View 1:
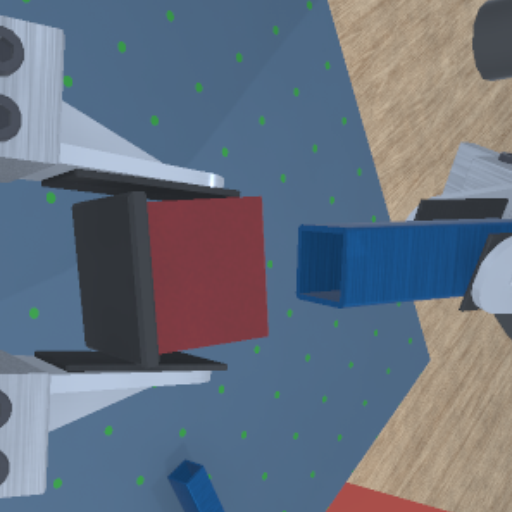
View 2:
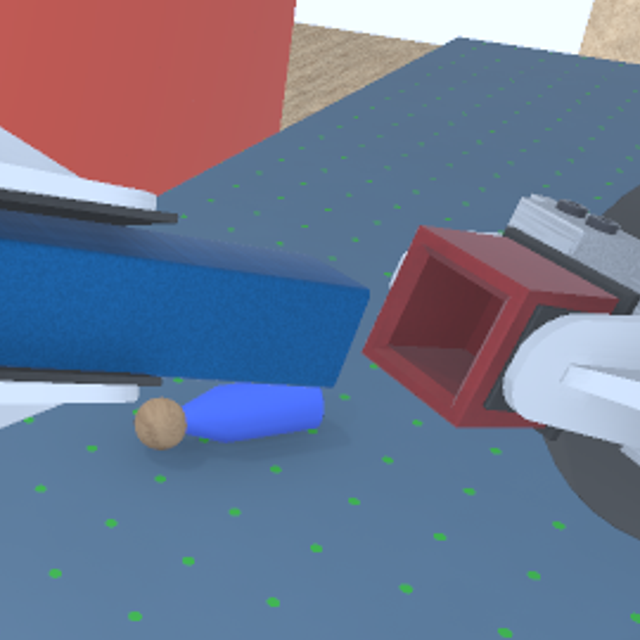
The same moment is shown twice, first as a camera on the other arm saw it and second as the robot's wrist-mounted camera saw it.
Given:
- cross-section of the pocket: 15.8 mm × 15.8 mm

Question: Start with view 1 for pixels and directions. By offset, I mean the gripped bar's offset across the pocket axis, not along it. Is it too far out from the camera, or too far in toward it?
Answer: Too far out from the camera, 1.6 mm.

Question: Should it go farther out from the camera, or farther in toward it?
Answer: Farther in toward the camera, 1.6 mm.

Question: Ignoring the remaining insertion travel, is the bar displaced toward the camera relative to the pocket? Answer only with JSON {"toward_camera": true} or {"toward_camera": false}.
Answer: {"toward_camera": false}

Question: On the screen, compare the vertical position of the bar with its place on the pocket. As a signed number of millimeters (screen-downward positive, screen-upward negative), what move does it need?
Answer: -1.6 mm

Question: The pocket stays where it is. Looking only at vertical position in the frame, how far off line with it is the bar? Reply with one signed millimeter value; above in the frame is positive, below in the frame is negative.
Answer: -1.6 mm

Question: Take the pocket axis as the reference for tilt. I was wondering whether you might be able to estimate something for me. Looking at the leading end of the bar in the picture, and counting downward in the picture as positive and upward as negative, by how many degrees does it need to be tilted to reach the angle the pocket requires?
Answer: +2°
